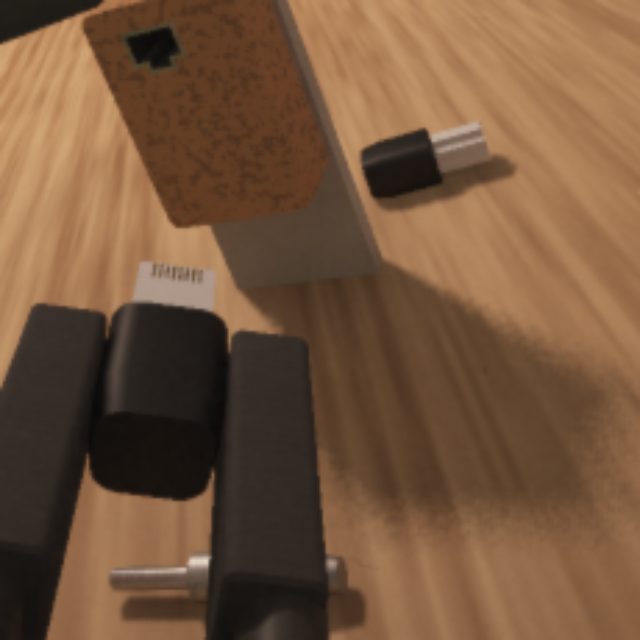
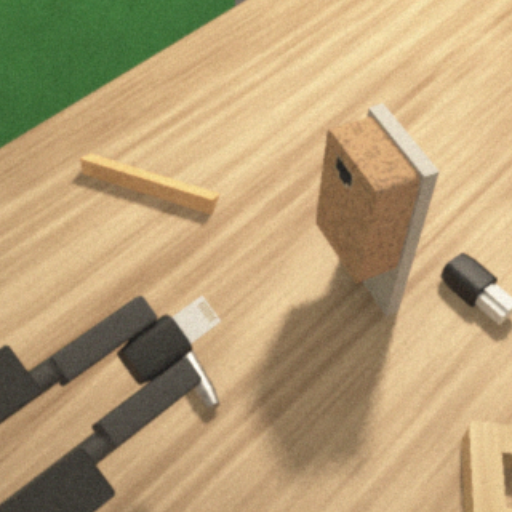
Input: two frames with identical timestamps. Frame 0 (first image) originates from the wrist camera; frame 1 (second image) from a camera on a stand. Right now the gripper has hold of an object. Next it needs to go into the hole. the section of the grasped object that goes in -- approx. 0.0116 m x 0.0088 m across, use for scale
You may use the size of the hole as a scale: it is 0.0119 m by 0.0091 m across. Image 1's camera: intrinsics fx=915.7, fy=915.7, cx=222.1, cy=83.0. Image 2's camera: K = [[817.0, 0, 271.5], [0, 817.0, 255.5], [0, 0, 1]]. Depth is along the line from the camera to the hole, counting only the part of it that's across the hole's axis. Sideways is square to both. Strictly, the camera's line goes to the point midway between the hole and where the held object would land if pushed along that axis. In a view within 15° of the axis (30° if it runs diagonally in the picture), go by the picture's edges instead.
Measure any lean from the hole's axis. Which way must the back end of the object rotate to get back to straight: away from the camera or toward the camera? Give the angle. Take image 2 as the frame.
Away from the camera, 9°
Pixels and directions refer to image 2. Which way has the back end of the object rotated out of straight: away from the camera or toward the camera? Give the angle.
Toward the camera, 9°
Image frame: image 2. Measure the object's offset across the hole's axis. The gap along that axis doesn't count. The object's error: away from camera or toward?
Toward the camera.
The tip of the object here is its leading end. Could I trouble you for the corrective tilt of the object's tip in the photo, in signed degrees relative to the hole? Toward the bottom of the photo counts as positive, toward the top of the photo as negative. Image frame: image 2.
+14°
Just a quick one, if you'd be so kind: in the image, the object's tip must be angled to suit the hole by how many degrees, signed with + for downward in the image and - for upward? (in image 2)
+14°
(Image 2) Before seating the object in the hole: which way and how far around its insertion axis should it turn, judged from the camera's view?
counterclockwise 29°
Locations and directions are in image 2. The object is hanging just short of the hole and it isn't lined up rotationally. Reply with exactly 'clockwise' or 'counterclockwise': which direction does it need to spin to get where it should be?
counterclockwise
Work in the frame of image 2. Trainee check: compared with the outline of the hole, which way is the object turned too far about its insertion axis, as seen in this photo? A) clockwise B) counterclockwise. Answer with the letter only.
A
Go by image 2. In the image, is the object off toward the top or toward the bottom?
Bottom
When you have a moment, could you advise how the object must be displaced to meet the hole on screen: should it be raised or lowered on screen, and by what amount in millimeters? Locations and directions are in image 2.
Raised, 32.3 mm
